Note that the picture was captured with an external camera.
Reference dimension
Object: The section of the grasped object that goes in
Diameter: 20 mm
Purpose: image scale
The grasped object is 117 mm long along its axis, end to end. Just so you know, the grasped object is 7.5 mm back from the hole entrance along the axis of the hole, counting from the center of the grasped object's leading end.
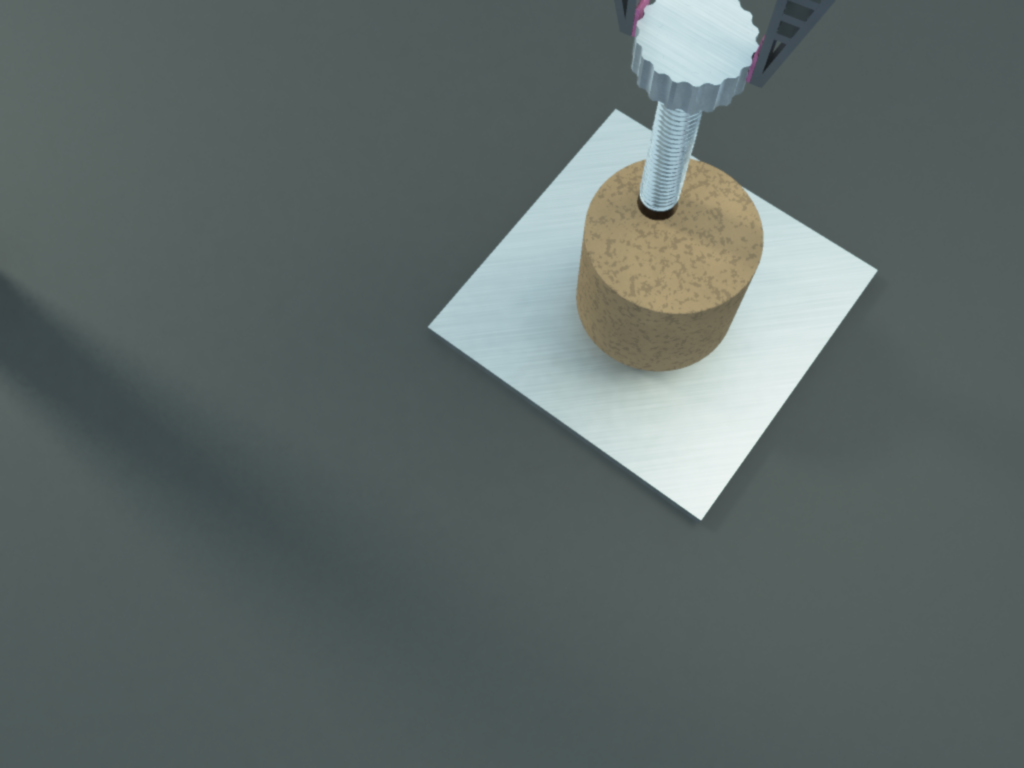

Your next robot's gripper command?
It's lined up and straight, so push it straight in.
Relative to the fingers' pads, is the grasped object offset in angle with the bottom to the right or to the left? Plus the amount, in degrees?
0.1° right
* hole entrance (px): (657, 202)
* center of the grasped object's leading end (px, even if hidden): (659, 194)
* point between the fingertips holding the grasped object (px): (695, 49)
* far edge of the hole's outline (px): (661, 185)
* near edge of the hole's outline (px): (653, 220)
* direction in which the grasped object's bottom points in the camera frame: [0.00, 0.36, 0.93]
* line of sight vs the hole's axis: 31.9°
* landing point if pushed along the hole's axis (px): (657, 202)
